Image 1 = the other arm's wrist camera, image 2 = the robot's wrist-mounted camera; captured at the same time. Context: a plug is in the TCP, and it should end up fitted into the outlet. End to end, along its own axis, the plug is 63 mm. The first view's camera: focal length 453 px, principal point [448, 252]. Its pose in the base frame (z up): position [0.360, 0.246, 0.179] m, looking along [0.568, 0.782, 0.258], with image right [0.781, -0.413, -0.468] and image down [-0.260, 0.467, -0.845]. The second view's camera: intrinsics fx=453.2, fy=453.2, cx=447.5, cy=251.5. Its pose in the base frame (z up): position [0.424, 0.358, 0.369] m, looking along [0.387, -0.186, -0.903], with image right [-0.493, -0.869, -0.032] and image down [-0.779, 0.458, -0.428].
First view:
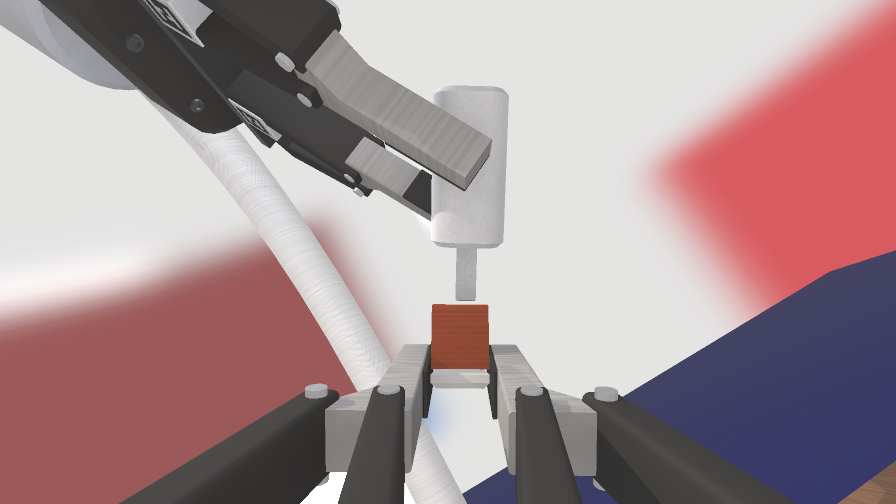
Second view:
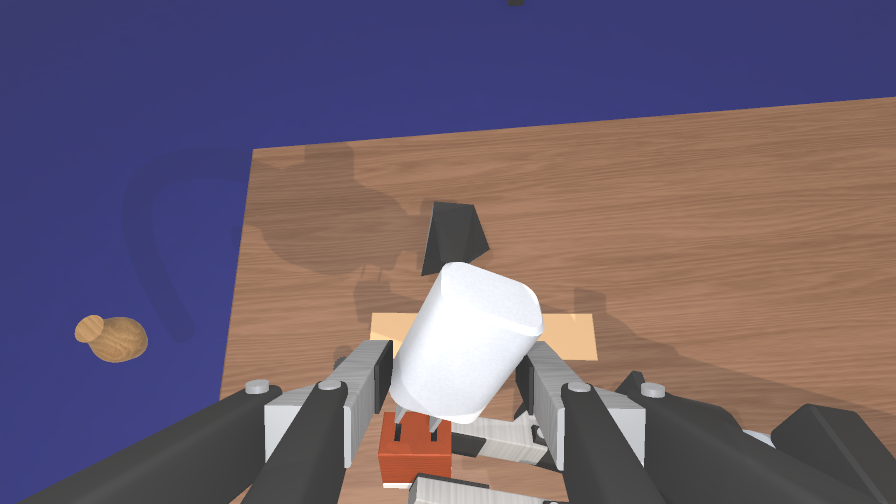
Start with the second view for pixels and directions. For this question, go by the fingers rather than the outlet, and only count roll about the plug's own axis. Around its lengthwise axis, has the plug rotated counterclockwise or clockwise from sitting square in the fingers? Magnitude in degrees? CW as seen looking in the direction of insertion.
0°
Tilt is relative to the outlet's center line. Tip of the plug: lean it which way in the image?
Right
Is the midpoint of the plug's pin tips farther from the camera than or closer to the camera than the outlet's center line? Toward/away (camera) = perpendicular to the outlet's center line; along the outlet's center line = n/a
Farther
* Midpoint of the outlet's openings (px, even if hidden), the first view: [460, 309]
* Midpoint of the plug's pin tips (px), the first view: [465, 295]
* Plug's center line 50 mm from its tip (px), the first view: [469, 138]
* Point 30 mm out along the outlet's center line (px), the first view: [460, 221]
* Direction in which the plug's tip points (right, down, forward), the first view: [-0.02, 0.99, 0.15]
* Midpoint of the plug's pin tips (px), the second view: [414, 420]
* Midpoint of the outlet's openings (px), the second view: [416, 432]
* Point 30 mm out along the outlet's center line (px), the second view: [411, 377]
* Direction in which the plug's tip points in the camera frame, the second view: [-0.40, 0.75, 0.53]
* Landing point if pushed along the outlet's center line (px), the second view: [414, 427]
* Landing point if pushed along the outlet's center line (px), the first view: [465, 309]
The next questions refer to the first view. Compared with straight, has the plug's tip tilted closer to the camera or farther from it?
Farther from the camera.
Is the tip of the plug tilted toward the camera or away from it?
away
